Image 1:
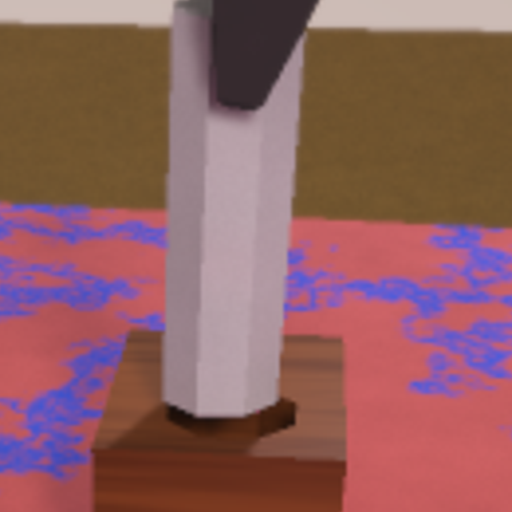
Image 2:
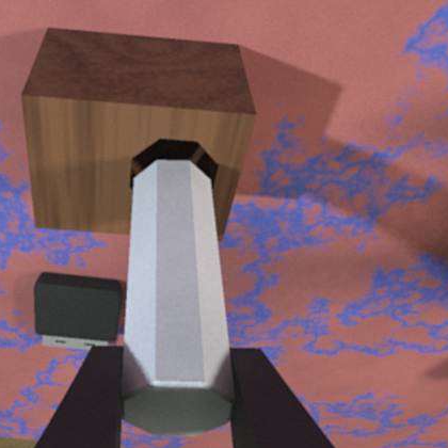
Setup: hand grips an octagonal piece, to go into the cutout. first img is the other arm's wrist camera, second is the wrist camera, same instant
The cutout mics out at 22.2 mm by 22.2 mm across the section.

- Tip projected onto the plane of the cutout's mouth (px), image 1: (218, 410)
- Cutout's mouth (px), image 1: (231, 411)
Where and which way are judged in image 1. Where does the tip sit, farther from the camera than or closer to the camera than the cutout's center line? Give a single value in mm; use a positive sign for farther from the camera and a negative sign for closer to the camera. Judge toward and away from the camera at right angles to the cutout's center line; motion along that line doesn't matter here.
0.3
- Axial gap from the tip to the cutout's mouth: 2.8 mm
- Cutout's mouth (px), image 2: (173, 176)
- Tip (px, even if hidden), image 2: (171, 190)
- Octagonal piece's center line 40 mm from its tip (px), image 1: (231, 155)
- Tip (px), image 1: (219, 395)
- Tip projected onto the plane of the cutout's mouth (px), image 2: (171, 183)
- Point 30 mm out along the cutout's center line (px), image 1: (241, 238)
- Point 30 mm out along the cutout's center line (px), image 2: (175, 260)
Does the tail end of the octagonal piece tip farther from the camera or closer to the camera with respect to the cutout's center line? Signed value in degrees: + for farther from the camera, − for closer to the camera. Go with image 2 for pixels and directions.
0
